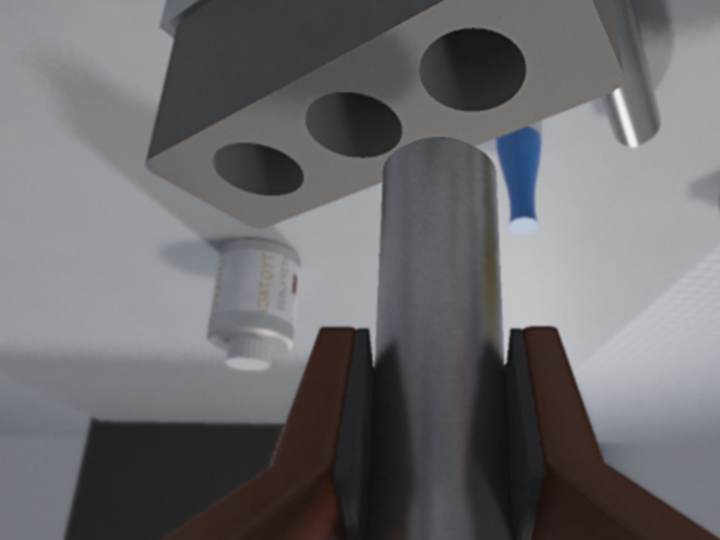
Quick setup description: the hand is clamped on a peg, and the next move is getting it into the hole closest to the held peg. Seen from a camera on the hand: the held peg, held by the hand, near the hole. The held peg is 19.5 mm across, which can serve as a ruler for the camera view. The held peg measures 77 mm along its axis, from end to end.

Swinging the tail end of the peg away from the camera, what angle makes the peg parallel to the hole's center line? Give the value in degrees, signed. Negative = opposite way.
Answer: 0
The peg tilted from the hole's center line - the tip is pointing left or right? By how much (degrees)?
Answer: 0 degrees
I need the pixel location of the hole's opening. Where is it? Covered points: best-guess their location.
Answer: [472, 73]
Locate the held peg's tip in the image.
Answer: [440, 167]
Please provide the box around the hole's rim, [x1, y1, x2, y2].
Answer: [419, 28, 526, 111]
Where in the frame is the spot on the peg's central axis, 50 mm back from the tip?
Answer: [440, 462]
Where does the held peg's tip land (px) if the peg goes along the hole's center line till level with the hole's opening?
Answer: [440, 73]
